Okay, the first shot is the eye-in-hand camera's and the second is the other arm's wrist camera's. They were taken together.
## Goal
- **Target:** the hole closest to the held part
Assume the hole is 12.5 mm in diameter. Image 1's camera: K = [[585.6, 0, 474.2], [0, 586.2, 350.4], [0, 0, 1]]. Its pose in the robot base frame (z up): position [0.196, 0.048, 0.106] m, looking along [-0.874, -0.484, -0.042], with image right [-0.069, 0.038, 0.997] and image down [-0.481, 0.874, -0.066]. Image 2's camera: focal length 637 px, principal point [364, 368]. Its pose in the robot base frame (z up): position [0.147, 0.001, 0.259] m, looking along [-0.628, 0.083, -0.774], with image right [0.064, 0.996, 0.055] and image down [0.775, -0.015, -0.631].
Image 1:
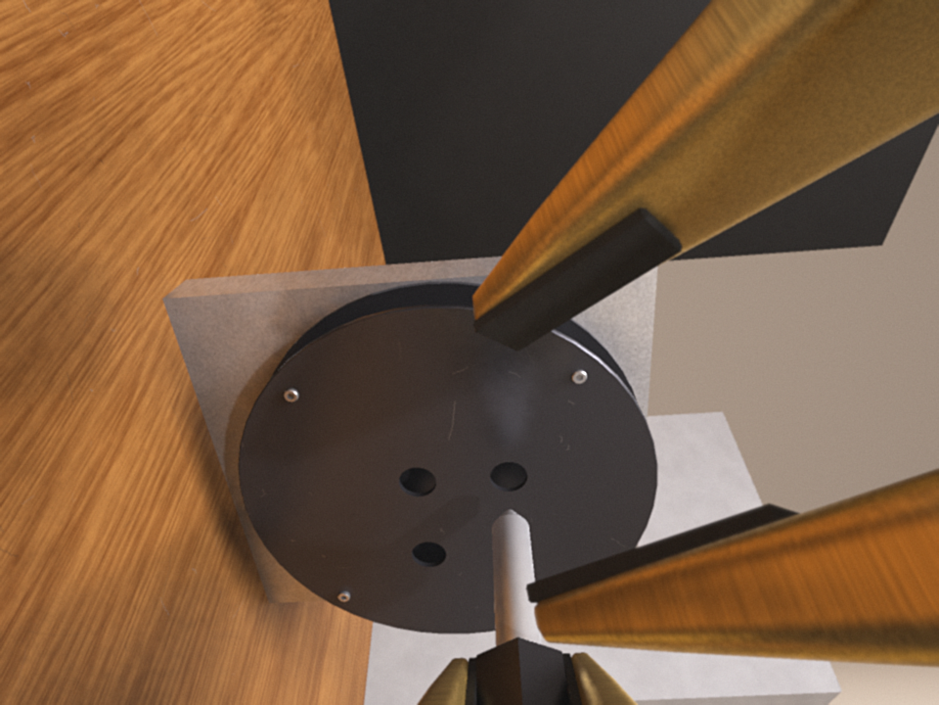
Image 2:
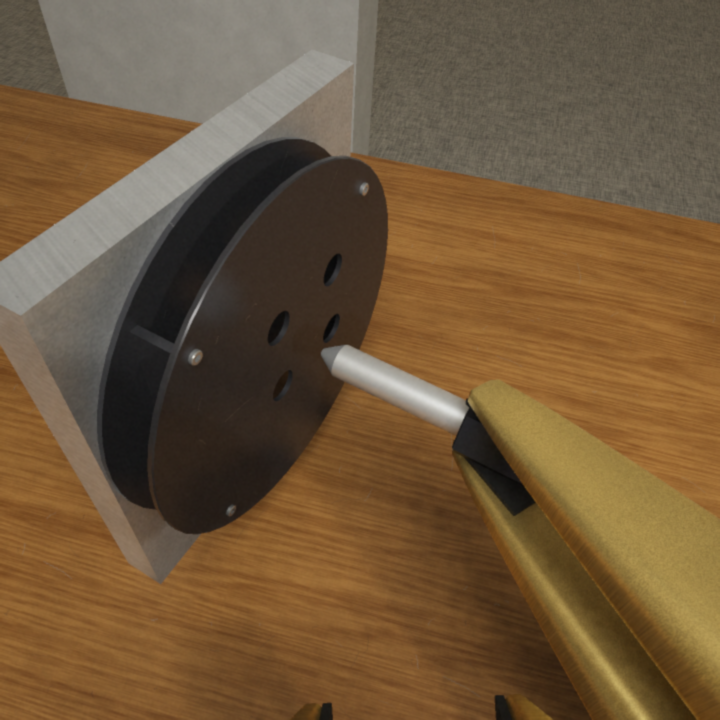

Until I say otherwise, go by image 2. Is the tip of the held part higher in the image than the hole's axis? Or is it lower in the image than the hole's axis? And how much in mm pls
lower, 0.7 mm
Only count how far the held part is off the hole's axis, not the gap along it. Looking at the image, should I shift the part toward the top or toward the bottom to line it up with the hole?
Shift it toward the top of the image.
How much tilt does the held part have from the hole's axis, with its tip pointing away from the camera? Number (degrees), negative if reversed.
0
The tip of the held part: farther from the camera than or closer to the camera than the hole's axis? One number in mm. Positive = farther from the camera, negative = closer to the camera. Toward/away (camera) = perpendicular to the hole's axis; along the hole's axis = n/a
0.1
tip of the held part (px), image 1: [509, 512]
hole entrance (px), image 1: [508, 477]
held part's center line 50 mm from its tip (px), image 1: [520, 667]
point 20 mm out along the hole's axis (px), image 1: [511, 520]
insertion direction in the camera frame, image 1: [0.01, -0.46, 0.89]
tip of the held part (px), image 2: [322, 352]
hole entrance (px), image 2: [278, 328]
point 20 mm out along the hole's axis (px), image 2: [331, 353]
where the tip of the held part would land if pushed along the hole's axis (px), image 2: [278, 330]
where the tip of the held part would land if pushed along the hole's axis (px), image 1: [507, 475]
